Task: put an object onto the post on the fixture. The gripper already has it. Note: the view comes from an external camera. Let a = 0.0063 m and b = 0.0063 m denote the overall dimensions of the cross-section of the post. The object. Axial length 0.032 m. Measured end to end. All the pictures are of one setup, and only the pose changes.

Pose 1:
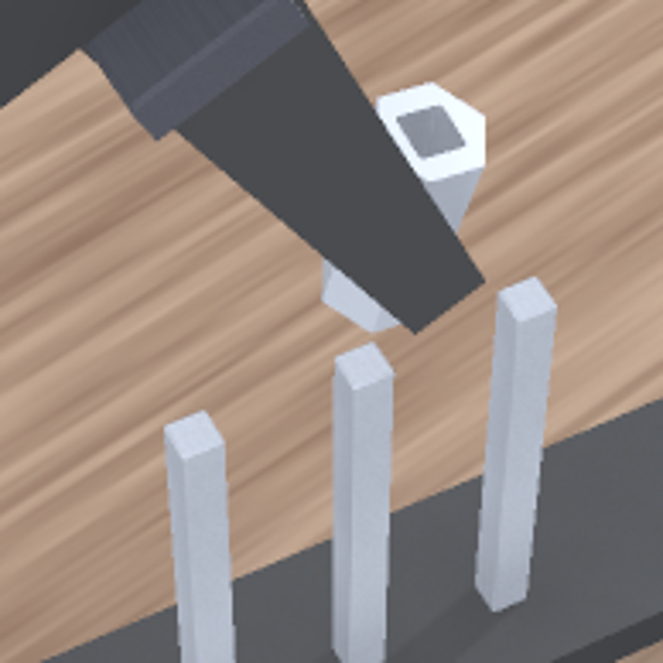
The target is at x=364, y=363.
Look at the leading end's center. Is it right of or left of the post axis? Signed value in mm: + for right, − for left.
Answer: 1
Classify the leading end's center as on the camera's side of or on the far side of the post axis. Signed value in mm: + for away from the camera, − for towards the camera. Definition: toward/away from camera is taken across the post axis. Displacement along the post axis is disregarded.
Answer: -5

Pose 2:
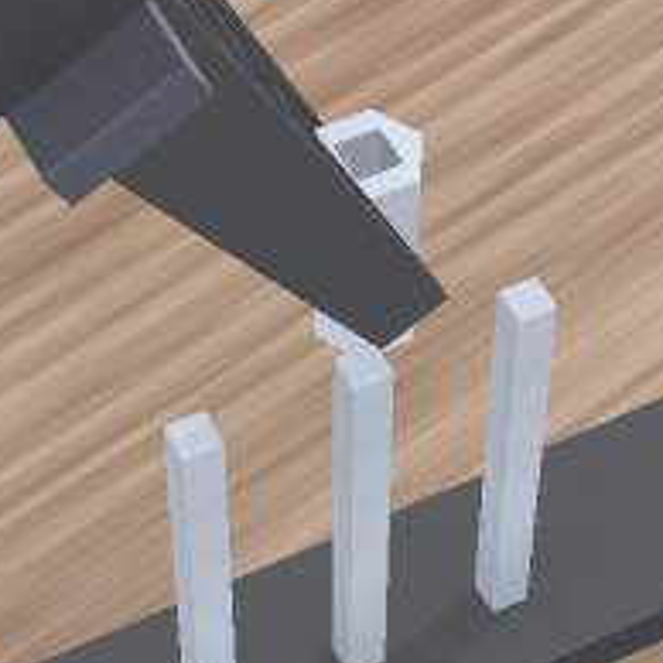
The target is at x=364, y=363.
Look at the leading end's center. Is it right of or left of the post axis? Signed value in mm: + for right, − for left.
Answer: 0
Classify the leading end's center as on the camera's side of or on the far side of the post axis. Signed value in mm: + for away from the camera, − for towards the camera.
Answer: 0

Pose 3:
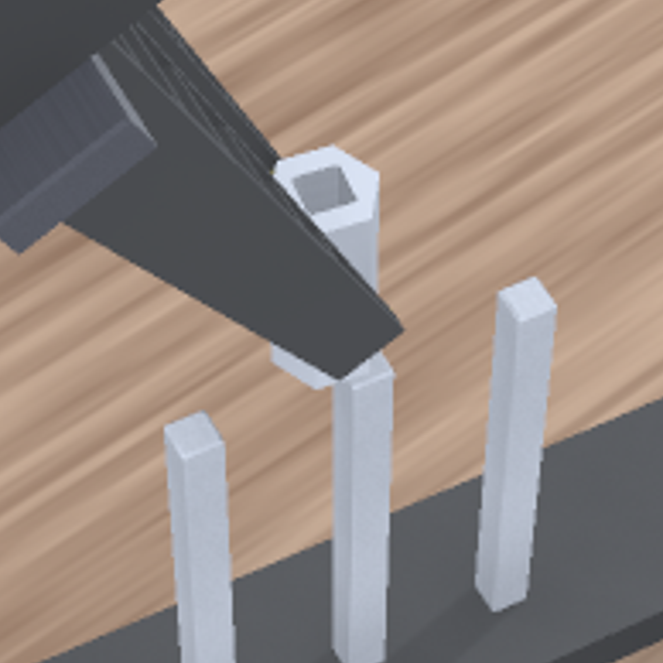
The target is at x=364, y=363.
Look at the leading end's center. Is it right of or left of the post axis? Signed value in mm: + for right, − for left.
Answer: -6
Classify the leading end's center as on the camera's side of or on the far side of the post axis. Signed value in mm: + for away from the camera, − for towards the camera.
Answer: 1

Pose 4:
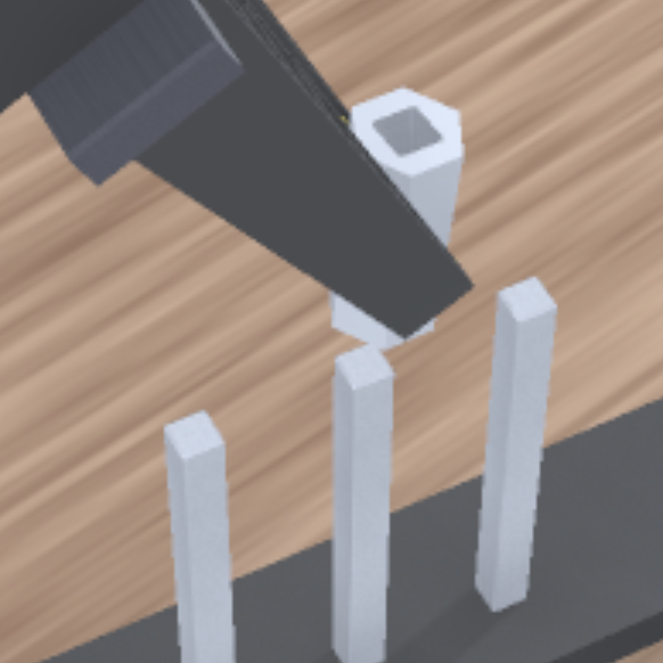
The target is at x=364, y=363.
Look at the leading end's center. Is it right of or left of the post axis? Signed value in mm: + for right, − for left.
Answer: 2
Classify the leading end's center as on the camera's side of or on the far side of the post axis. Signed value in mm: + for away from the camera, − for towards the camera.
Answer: -4

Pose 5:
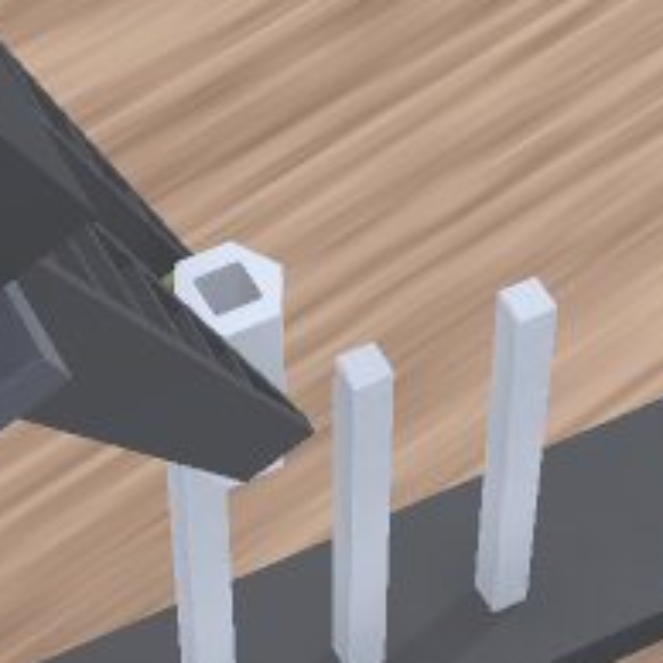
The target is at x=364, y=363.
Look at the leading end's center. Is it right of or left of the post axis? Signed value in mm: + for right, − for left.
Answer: -18
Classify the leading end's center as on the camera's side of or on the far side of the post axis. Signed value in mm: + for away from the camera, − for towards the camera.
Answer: -15

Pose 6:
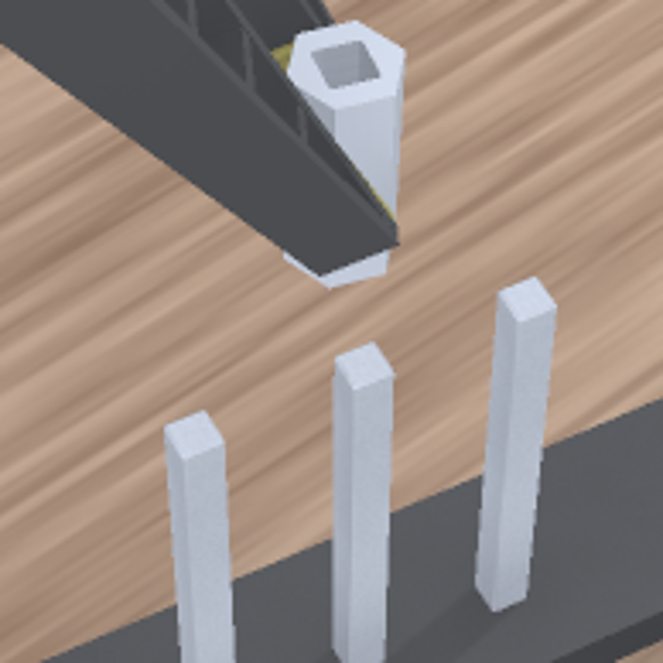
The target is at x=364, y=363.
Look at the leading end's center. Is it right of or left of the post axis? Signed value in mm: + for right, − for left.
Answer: -3
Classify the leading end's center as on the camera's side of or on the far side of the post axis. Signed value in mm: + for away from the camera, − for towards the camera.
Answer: -2

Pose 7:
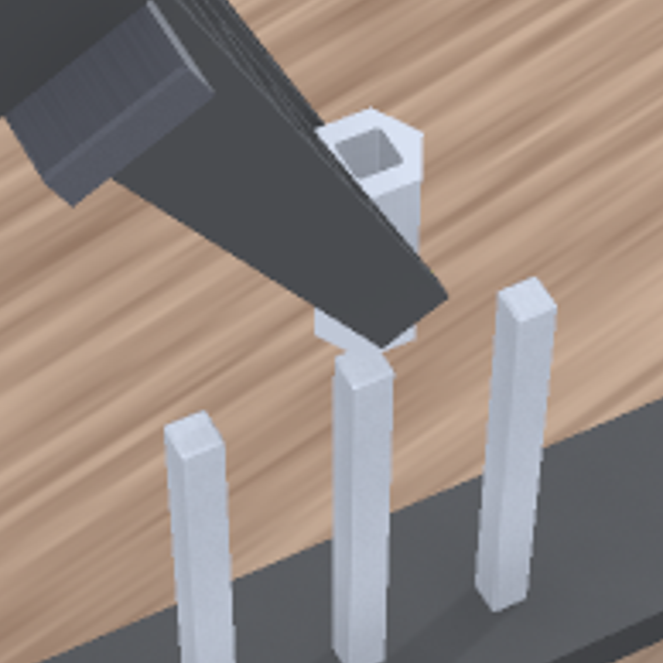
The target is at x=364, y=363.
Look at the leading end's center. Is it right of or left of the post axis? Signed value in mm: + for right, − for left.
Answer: 0
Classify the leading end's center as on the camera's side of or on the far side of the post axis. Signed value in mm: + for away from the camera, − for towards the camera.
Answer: 0

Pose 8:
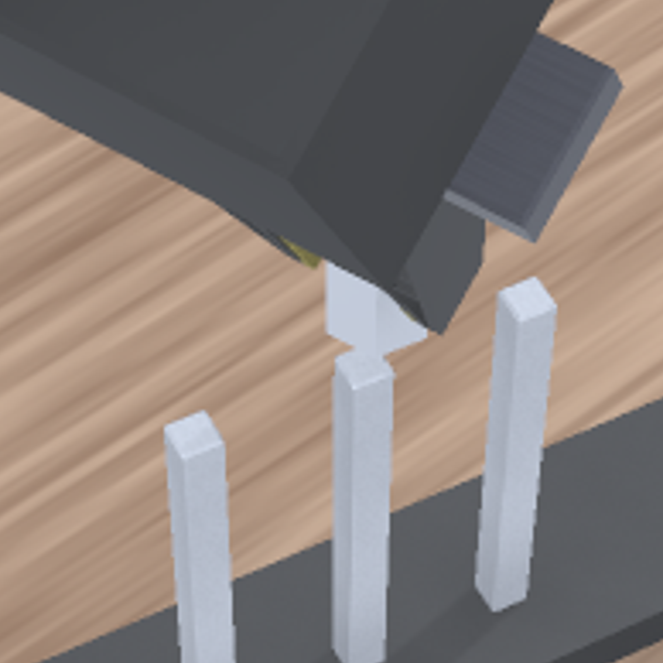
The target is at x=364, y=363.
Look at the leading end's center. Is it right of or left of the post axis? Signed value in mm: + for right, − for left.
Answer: 2
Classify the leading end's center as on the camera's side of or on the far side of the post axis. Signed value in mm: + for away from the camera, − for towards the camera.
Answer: 1
